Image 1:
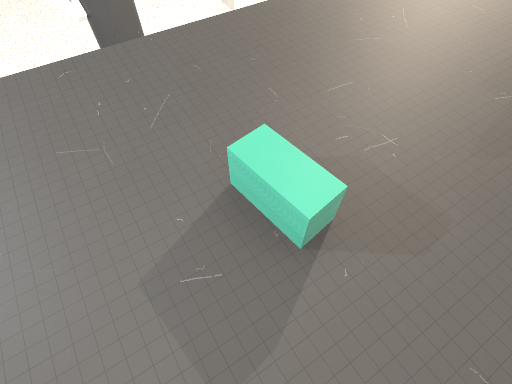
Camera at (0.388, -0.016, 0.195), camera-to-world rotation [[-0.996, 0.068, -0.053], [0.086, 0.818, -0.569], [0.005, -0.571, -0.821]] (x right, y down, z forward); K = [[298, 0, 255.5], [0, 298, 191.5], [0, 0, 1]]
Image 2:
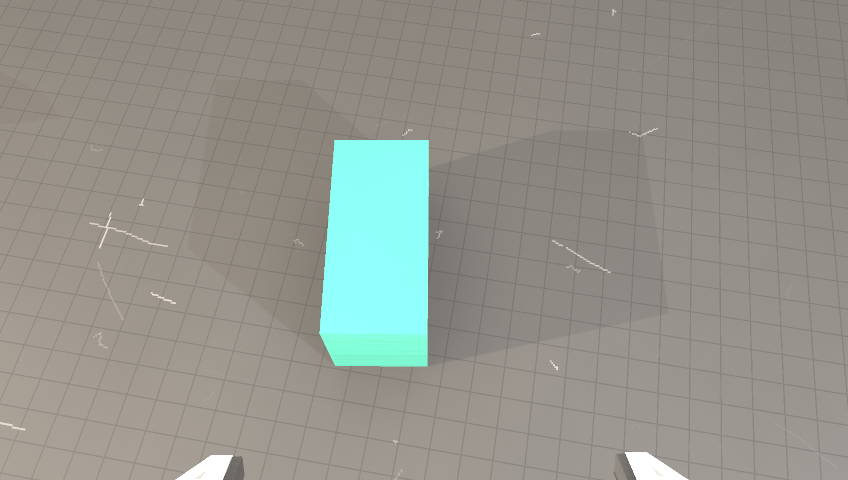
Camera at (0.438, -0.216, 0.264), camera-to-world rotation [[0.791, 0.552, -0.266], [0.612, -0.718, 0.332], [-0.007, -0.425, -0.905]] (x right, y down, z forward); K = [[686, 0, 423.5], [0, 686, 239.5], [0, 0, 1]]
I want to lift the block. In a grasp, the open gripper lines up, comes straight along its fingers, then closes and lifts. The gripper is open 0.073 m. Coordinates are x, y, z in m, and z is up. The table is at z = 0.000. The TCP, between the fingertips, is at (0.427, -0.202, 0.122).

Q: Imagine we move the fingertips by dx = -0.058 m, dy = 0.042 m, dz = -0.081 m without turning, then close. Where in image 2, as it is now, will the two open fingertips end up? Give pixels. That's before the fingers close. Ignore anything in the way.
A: (265, 287) and (475, 285)

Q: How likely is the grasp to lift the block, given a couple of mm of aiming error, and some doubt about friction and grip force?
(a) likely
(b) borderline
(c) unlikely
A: b

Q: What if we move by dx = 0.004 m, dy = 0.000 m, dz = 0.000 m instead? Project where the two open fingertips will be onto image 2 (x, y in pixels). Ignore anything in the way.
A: (260, 479) and (633, 477)

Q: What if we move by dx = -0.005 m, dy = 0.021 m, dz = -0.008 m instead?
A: (303, 375) and (634, 373)

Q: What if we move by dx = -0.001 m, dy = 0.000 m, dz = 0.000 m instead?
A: (239, 460) and (608, 458)

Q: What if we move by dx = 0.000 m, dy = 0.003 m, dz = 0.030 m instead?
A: (213, 423) and (670, 420)

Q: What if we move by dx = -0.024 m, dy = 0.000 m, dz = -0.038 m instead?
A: (213, 424) and (497, 423)

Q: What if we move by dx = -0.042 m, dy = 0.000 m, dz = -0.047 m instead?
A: (175, 388) and (439, 387)

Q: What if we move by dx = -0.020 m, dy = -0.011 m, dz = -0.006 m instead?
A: (145, 449) and (496, 447)

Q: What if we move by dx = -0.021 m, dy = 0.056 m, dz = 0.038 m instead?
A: (325, 110) and (724, 107)
